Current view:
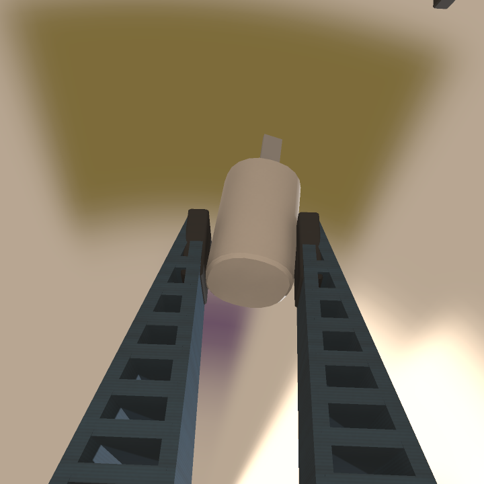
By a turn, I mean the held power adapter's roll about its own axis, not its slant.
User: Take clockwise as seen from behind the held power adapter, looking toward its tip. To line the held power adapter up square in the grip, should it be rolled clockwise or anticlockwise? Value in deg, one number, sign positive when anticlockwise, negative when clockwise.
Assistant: +16
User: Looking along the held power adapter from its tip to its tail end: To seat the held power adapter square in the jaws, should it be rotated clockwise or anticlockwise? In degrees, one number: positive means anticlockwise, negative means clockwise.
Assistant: -16
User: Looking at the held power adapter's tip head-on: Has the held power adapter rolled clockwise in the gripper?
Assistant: no
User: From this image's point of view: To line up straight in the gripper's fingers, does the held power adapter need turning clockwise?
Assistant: no
